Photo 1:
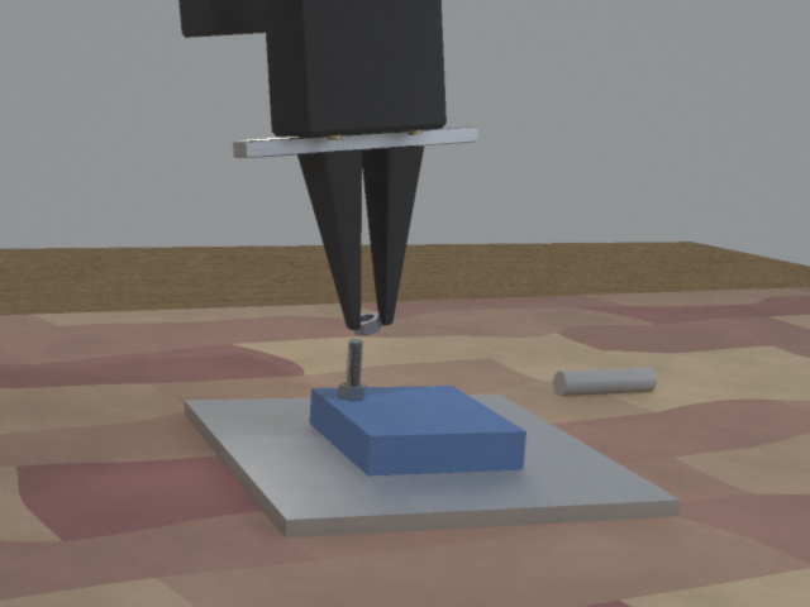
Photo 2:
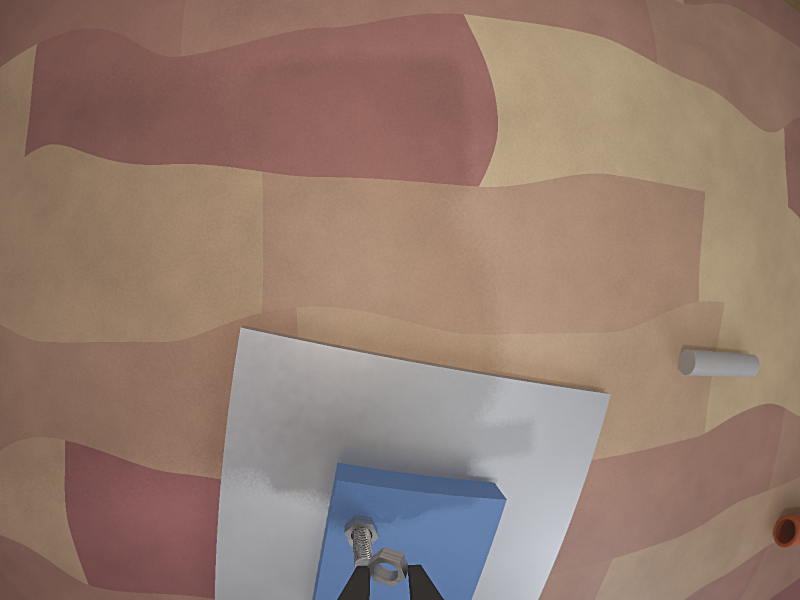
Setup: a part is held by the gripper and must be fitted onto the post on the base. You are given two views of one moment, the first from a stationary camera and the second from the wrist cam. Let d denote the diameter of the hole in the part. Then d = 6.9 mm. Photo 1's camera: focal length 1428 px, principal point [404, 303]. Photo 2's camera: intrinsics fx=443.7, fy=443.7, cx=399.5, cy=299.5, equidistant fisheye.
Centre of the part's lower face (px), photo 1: [368, 330]
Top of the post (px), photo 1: [355, 340]
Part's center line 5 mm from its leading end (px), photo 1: [365, 318]
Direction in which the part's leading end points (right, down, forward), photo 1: [0.22, 0.90, 0.37]
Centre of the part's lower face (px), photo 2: [390, 561]
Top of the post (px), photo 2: [364, 566]
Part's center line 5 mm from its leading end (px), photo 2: [386, 572]
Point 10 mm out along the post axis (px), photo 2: [366, 587]
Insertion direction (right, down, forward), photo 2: [-0.12, -0.06, 0.99]
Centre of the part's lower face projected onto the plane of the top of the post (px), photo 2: [389, 555]
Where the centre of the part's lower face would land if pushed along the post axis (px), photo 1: [368, 337]

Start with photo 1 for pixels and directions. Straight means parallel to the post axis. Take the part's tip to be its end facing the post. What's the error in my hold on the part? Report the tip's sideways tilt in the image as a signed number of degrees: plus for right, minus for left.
17.1°

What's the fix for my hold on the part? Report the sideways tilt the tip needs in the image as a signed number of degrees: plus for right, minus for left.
-17.1°

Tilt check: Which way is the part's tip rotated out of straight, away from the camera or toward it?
The tip is rotated 12.5° away from the camera.

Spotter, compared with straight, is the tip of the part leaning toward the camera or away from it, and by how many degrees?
Away from the camera, 12.5°

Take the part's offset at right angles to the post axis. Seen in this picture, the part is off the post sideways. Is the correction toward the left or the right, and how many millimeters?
Toward the left, 5 mm

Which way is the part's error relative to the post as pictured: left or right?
Right

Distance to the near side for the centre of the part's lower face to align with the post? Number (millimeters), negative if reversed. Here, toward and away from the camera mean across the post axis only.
7

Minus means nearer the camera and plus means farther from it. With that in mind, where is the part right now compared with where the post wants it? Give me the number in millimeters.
+7 mm

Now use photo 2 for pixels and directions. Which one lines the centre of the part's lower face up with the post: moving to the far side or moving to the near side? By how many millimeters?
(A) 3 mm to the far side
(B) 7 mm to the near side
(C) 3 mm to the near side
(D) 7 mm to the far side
A
